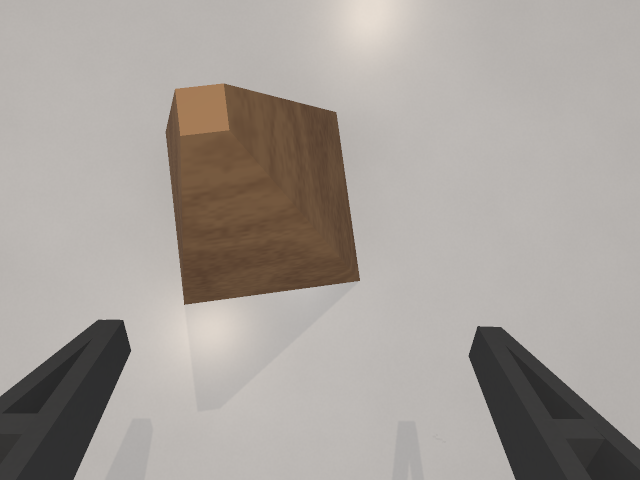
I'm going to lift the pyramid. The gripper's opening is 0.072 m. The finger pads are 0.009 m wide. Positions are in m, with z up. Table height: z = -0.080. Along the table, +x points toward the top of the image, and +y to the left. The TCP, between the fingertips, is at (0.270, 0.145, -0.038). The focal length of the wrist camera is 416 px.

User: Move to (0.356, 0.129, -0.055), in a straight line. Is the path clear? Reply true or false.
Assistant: false

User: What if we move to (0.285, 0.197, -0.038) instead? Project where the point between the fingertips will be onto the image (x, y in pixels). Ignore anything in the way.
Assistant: (52, 263)
